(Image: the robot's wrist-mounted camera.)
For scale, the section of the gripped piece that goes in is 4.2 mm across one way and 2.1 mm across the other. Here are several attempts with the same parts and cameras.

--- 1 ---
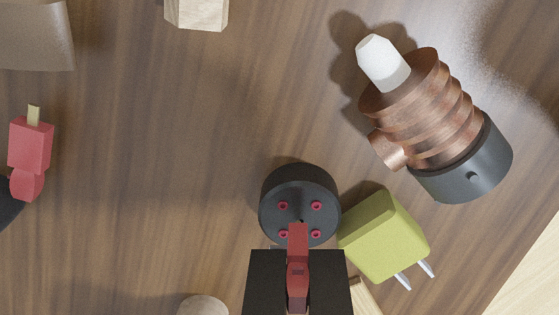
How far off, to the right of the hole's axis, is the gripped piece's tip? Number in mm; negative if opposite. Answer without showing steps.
-1.2

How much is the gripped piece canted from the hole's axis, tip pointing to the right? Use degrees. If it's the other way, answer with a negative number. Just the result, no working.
0

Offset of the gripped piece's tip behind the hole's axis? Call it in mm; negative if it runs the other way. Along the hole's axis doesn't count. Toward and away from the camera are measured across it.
-1.4

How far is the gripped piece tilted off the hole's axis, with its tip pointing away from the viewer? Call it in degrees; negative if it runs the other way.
4
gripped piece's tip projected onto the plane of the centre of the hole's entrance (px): (297, 220)
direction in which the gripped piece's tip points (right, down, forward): [0.00, -0.39, 0.92]

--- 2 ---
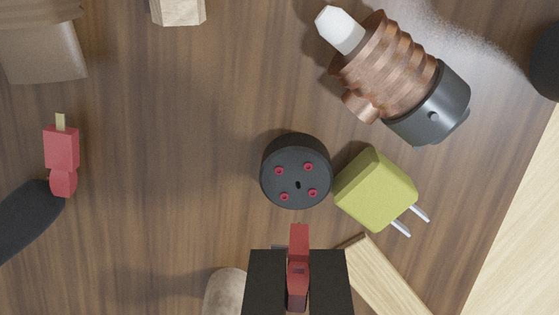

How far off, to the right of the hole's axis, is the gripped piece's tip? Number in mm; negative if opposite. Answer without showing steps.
0.6

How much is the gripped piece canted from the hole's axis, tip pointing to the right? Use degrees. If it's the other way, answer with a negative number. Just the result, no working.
1

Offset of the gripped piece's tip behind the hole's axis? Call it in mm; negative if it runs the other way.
2.7

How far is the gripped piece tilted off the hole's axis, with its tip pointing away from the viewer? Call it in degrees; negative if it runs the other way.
5
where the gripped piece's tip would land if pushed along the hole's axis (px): (299, 190)
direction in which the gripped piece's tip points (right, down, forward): [0.02, -0.36, 0.93]

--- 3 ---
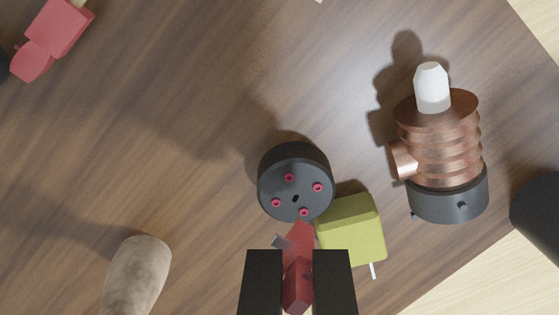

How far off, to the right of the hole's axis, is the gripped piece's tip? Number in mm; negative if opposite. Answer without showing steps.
0.0

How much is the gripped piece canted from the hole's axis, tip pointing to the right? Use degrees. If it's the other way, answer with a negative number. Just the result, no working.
4

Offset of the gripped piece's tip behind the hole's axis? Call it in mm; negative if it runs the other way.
0.0

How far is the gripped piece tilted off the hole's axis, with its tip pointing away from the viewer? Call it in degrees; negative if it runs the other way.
2
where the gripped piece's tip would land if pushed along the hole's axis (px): (295, 198)
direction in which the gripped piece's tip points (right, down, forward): [0.00, -0.45, 0.89]

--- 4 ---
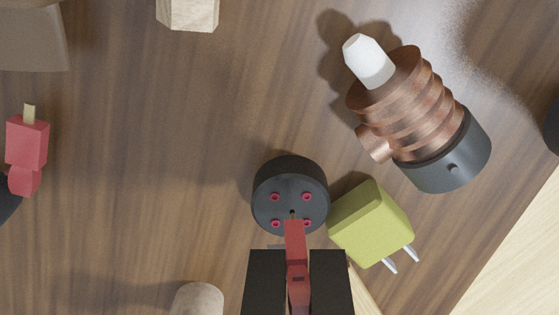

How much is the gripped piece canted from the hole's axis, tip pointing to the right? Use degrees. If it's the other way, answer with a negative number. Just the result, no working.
-2

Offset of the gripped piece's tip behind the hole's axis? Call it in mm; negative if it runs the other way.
-7.0

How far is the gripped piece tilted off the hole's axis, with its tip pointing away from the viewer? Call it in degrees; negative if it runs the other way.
-3
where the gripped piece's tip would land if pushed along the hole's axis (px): (292, 200)
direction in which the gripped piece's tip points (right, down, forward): [-0.07, -0.53, 0.84]

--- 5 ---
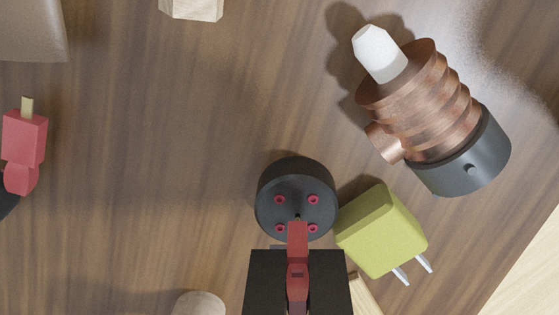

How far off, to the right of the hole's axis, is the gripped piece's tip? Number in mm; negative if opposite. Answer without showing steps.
0.0

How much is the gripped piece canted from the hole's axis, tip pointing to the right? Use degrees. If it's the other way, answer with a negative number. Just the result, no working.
0

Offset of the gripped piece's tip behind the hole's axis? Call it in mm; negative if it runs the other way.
0.0

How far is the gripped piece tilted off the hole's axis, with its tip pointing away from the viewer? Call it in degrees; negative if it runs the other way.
0
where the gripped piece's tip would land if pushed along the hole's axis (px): (297, 217)
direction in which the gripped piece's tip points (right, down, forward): [0.00, -0.45, 0.89]

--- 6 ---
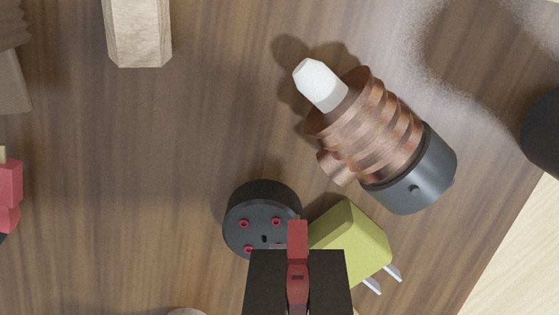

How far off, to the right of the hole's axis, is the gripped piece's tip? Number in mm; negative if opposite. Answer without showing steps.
13.7

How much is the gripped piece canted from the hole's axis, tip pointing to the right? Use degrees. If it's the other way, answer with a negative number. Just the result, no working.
0

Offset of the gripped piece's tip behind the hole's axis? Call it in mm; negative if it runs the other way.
-15.5

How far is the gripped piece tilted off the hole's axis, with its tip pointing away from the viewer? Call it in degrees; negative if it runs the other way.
-2
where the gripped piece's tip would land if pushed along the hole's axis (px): (297, 212)
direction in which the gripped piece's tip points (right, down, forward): [0.00, -0.50, 0.86]
